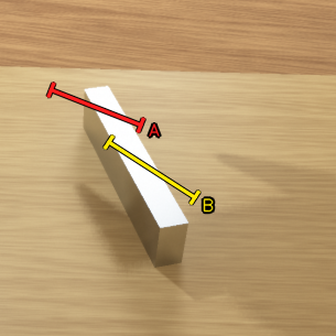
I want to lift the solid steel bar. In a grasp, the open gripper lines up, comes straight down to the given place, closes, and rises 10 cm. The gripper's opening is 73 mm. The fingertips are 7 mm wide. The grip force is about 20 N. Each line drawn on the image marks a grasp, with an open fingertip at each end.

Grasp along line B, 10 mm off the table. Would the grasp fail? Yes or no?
Yes
